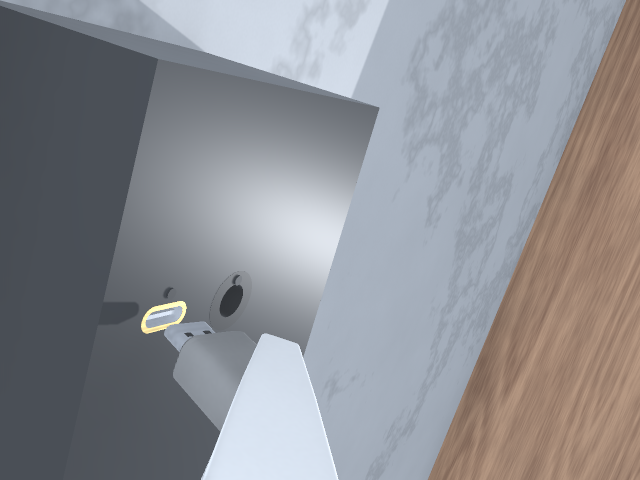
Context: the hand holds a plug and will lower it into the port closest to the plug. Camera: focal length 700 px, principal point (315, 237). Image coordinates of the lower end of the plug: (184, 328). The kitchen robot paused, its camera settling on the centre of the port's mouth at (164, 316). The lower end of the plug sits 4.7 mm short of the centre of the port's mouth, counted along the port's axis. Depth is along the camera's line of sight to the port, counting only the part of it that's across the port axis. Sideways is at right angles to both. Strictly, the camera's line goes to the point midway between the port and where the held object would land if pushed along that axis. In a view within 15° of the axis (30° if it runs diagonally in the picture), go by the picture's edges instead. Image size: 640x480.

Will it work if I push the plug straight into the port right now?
Not yet. Tilt the plug's tail end 13° toward the top of the picture and 8° further from the camera, pivoting on its tip. Then guide it straight in.
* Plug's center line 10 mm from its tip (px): (219, 364)
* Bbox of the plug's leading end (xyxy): [163, 320, 205, 336]
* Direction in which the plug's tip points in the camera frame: [-0.64, -0.48, 0.59]
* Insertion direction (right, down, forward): [-0.82, -0.36, 0.45]
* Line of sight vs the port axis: 55°
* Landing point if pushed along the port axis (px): (164, 316)
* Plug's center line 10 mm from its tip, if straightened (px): (231, 354)
